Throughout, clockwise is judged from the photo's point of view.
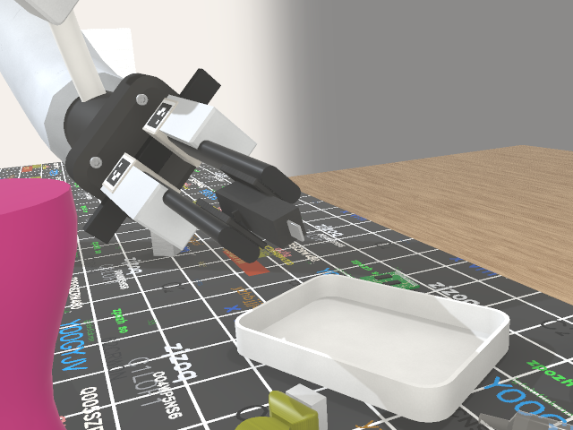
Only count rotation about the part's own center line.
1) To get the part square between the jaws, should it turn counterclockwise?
yes
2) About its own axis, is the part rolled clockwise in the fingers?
yes
